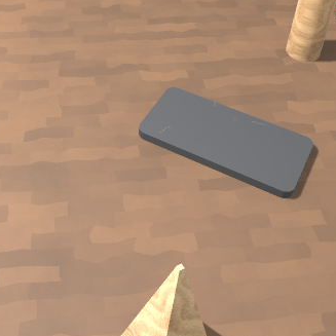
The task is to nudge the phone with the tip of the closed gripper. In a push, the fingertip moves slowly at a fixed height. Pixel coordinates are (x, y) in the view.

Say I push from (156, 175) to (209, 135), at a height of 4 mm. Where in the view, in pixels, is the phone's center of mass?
(224, 138)

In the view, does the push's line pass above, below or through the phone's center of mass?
Above it

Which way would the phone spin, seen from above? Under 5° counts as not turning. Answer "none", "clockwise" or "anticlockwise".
clockwise
